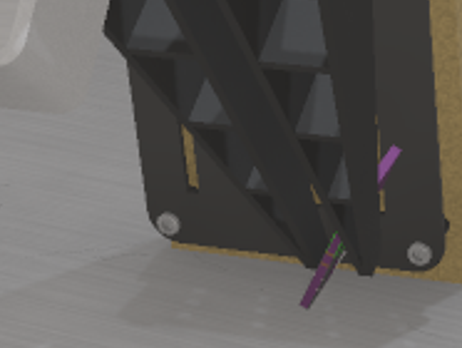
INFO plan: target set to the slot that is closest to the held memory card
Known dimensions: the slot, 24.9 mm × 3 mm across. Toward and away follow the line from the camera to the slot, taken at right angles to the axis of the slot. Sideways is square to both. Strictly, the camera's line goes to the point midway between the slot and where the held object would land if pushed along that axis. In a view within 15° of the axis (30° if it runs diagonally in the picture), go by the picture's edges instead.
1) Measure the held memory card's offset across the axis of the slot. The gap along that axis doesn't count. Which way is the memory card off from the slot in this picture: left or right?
right
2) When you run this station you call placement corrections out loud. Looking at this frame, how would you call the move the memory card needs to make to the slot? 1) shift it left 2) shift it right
1
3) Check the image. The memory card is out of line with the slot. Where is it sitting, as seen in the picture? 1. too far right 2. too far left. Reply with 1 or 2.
1
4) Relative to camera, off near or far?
Near
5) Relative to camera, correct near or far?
Far
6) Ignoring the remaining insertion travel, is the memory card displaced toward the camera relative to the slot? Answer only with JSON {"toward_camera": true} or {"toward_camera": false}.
{"toward_camera": true}
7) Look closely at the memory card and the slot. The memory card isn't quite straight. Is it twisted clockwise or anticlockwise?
clockwise
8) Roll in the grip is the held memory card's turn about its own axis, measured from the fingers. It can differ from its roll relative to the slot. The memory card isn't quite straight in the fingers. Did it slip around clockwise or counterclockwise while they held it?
It slipped around clockwise, 27 degrees.
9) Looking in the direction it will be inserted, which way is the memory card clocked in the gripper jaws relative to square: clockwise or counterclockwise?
Clockwise
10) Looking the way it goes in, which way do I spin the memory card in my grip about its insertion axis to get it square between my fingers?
Counterclockwise
